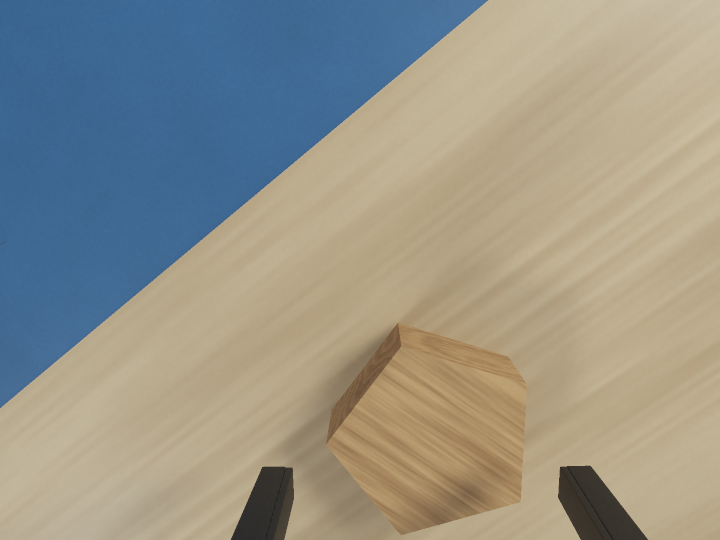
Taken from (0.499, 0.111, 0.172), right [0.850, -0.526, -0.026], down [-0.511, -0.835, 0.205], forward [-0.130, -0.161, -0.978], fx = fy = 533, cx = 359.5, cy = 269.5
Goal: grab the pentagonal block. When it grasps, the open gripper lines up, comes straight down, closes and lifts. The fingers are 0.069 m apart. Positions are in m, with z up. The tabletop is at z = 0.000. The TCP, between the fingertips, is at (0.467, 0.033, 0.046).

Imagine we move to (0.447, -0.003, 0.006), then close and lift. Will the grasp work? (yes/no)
no

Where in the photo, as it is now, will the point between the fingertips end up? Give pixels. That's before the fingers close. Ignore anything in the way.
(415, 520)

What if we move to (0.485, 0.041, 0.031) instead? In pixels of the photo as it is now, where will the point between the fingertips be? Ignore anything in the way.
(457, 399)

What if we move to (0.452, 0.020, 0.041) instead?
(400, 534)

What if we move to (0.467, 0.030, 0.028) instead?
(425, 455)
